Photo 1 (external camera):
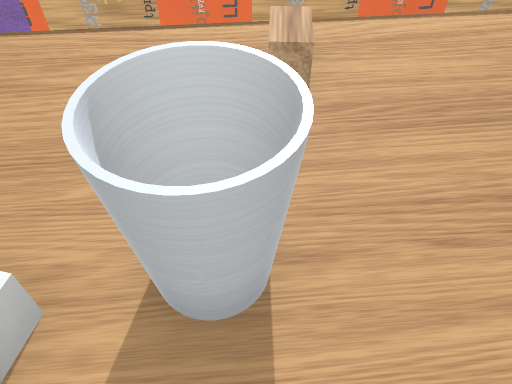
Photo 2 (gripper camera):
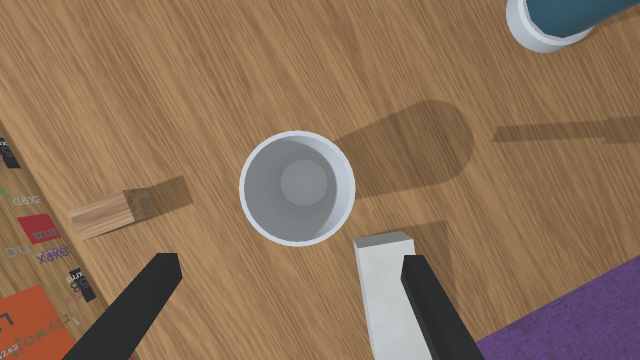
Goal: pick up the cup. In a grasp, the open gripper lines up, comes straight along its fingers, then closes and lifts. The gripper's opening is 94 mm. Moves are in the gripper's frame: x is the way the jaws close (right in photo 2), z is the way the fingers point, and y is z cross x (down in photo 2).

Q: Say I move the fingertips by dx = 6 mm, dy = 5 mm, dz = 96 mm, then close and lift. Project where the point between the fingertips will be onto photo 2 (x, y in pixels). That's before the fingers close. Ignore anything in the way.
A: (311, 187)

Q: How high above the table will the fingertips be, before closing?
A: 91 mm

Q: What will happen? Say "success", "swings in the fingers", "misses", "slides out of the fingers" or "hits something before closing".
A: hits something before closing
